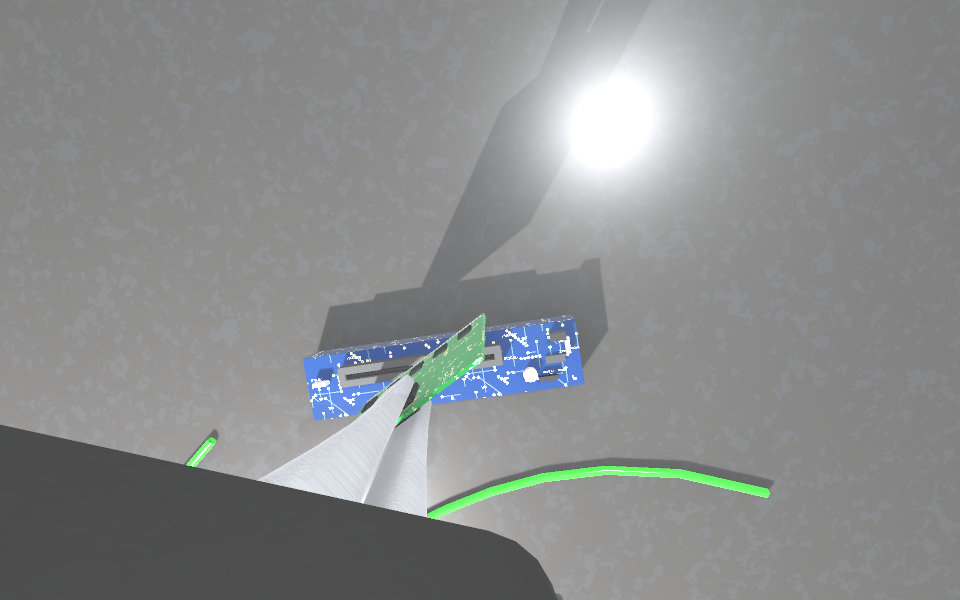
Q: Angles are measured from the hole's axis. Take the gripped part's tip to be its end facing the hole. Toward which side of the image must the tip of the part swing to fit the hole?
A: Right

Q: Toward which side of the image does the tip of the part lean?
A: Left

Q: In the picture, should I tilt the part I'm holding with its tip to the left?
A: No

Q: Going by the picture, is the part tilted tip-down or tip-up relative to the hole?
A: tip-up

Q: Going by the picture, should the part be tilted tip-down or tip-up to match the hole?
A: tip-down

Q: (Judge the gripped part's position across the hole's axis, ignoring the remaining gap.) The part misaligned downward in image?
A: No

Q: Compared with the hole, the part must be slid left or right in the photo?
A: Left

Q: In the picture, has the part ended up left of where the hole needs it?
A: No

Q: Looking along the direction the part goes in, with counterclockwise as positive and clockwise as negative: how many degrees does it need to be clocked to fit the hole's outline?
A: -29.0°

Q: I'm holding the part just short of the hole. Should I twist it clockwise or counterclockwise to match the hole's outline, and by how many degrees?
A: Clockwise, 29.0 degrees.

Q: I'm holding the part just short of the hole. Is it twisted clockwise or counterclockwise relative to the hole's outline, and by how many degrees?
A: Counterclockwise, 29.0 degrees.
